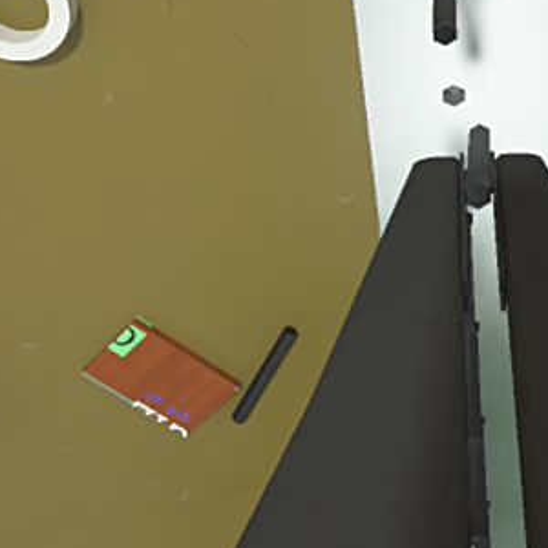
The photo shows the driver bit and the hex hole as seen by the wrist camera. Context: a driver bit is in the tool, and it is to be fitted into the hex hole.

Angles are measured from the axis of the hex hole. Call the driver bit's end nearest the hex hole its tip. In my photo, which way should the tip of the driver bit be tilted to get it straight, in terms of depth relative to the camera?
Toward the camera
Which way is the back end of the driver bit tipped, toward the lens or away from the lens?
Toward the lens
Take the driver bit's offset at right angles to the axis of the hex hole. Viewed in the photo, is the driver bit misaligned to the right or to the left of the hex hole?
Right
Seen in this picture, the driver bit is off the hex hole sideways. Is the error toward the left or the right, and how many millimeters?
Toward the right, 4.1 mm
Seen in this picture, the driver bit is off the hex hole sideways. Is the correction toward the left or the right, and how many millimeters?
Toward the left, 4.1 mm
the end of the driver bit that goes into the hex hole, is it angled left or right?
right
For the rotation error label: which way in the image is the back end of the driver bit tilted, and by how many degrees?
Left, 2°
